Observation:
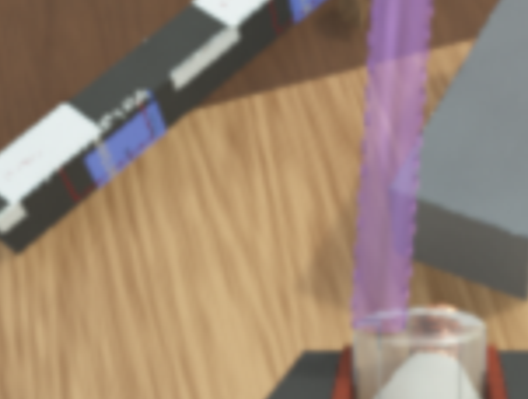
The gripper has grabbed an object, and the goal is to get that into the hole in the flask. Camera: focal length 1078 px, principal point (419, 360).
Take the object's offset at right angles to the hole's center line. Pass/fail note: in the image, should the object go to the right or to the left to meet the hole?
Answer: To the right
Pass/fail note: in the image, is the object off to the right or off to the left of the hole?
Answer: Off to the left
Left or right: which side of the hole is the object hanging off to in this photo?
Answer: left
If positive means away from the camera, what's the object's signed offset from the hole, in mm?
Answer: -2.9 mm
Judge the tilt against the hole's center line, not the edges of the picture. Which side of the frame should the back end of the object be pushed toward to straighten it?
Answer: Left
